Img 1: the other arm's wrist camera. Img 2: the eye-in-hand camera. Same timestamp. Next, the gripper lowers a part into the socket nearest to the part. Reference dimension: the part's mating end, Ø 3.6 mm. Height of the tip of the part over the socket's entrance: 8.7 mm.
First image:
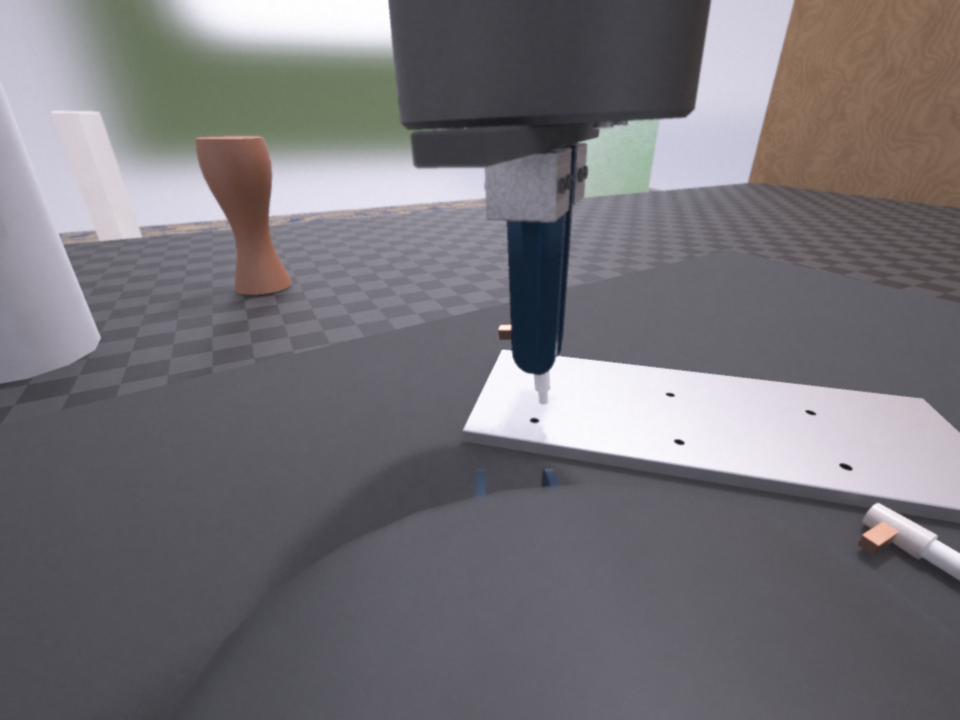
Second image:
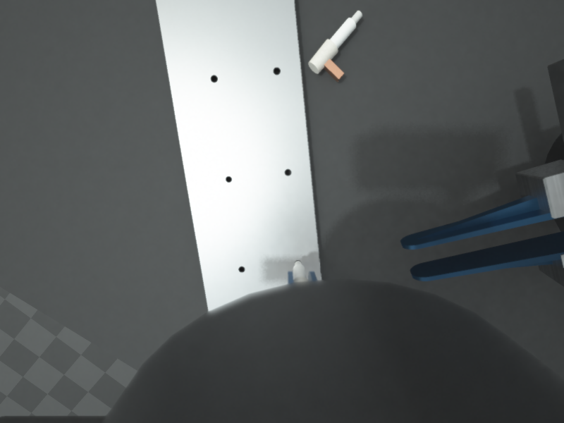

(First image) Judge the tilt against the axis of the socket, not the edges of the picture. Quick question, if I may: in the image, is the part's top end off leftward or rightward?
It is off 7° leftward.
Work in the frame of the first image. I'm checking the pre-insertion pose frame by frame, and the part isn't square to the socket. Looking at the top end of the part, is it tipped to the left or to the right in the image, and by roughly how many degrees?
To the left, about 7°
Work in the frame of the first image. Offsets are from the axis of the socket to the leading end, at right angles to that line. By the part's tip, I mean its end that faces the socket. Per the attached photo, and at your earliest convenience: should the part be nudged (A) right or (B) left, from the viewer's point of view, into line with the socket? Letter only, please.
B
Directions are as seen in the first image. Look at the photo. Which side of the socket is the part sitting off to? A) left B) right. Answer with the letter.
B
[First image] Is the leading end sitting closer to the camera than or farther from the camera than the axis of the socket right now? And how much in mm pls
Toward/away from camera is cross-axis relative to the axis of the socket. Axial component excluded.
0.1 mm closer
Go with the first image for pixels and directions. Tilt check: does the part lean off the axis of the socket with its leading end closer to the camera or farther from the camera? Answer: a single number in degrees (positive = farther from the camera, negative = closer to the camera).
-1
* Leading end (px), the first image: (543, 402)
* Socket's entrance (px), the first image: (534, 420)
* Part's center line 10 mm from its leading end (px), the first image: (541, 378)
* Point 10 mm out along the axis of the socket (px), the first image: (536, 398)
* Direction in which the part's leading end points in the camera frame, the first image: [0.12, 0.90, 0.42]
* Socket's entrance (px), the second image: (297, 263)
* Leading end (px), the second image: (298, 263)
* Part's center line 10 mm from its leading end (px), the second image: (299, 273)
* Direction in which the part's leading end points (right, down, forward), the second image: [0.00, -0.27, 0.96]
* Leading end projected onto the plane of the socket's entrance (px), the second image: (297, 258)
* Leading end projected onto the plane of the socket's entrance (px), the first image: (542, 421)
